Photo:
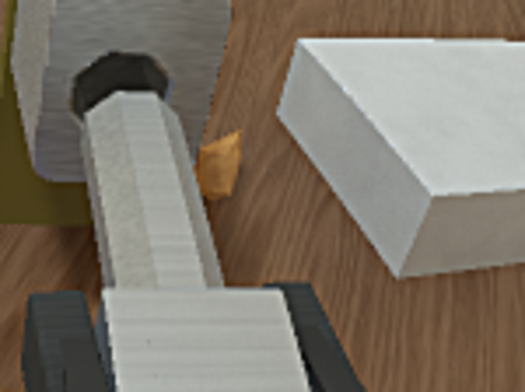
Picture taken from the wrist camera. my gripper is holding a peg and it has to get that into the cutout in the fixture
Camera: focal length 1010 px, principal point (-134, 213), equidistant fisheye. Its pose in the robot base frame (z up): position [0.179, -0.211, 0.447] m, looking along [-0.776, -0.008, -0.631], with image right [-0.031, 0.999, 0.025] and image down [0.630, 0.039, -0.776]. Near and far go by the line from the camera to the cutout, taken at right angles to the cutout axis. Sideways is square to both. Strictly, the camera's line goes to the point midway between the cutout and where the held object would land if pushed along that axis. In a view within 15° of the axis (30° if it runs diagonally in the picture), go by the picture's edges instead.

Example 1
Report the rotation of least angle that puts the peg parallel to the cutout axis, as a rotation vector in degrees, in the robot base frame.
[0, -5, 2]
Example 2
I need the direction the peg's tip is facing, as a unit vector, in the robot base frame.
[-1.00, 0.01, 0.09]
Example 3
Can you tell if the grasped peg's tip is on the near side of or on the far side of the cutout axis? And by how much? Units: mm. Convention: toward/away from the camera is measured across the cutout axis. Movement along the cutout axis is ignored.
Far side, 0.9 mm
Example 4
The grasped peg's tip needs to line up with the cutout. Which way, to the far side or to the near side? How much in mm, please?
Near side, 0.9 mm
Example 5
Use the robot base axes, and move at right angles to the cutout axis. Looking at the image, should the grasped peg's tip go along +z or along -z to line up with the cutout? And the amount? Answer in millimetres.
+z, 1.0 mm
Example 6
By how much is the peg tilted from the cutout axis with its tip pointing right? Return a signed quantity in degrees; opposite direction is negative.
+4
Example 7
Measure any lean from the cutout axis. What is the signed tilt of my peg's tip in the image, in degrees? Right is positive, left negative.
4°
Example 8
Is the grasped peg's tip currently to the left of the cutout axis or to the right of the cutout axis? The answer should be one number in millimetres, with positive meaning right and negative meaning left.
-0.5
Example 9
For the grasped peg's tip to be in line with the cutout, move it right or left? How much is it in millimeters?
Right, 0.5 mm
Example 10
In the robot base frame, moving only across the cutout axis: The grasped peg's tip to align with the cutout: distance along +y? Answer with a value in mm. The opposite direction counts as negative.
0.0
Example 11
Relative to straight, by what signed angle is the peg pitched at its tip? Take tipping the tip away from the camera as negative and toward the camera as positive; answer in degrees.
+4°
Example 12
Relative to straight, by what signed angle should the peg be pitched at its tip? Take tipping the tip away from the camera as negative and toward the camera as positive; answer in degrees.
-4°
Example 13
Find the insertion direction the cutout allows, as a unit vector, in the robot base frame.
[-1.00, -0.02, 0.00]
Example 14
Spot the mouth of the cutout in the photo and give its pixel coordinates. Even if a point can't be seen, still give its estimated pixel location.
(120, 97)
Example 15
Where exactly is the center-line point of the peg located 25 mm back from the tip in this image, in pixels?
(147, 212)
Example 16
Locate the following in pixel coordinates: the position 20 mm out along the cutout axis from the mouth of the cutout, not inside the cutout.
(140, 153)
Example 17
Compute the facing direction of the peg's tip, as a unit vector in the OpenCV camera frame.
[0.05, -0.70, 0.72]
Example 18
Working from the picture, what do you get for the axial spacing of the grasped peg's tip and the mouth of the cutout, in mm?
9.5 mm
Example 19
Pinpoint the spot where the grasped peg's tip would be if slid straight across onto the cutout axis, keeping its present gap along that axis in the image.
(129, 122)
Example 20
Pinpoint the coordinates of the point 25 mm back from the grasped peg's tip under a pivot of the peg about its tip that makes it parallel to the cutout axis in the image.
(154, 203)
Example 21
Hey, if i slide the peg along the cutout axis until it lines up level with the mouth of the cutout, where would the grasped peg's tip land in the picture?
(120, 101)
